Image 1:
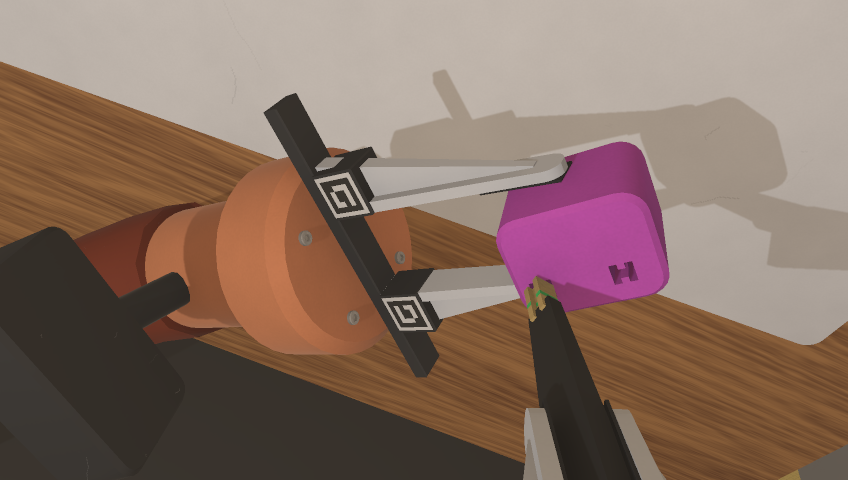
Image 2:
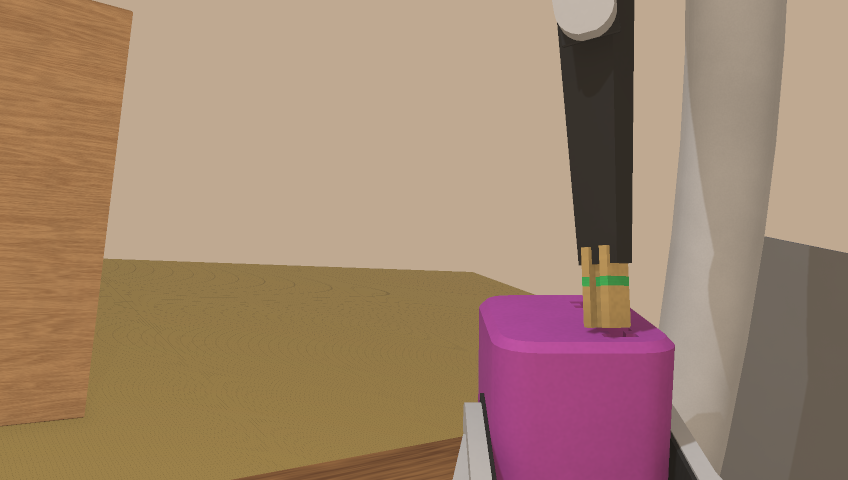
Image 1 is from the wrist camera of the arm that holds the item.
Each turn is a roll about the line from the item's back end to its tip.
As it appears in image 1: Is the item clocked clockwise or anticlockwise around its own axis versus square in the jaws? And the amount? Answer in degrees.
clockwise, 30°
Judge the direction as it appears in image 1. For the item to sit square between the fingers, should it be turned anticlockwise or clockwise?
anticlockwise
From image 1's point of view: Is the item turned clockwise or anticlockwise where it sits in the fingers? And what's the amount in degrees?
clockwise, 30°
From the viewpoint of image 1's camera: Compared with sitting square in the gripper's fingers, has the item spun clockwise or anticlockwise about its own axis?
clockwise
